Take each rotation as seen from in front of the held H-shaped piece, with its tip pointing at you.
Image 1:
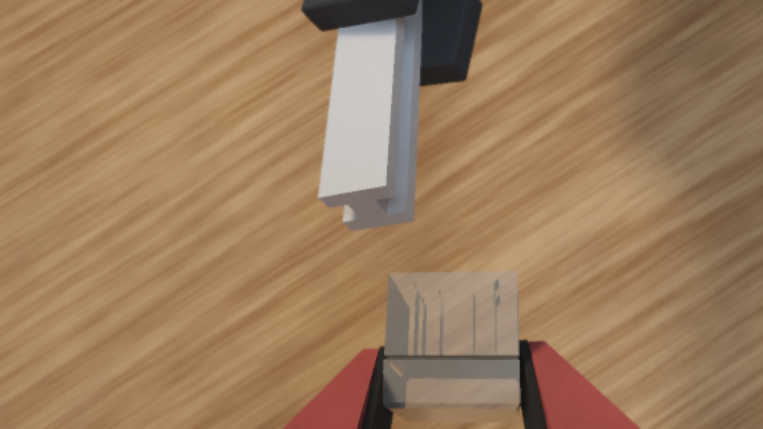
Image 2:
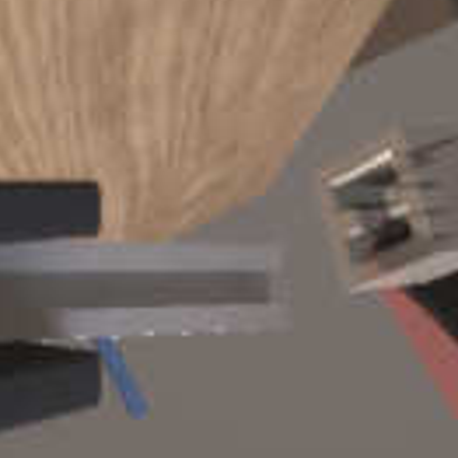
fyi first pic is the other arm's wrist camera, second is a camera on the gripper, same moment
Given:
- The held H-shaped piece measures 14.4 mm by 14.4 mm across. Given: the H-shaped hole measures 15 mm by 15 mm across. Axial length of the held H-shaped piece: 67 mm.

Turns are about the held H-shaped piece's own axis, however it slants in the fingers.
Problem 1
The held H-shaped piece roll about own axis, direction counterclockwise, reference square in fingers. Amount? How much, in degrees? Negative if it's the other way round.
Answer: -9
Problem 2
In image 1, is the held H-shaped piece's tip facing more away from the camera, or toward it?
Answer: Toward
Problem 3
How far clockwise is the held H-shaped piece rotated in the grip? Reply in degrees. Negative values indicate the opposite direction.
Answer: 9
